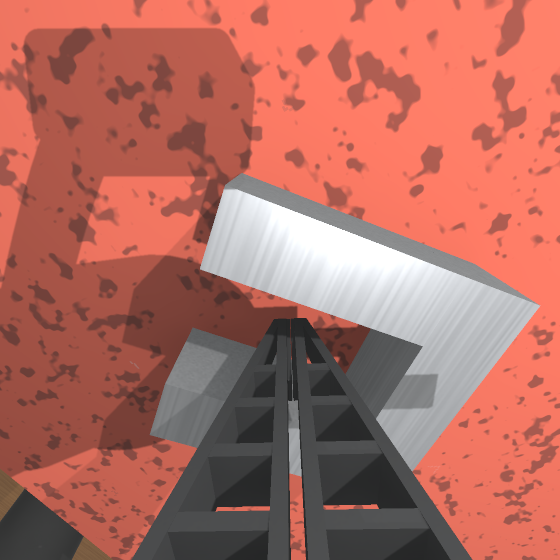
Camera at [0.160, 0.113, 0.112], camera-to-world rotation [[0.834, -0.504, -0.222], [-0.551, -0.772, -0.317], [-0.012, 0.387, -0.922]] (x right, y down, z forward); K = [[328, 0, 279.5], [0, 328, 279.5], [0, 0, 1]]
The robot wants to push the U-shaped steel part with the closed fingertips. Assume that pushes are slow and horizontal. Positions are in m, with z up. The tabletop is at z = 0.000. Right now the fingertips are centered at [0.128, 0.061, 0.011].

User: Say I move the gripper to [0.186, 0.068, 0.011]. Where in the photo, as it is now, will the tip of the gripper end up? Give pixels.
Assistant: [434, 222]

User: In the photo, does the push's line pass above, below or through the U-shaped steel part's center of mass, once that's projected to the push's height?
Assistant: Above it

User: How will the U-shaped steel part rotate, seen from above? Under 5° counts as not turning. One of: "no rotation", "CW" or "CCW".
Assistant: CW
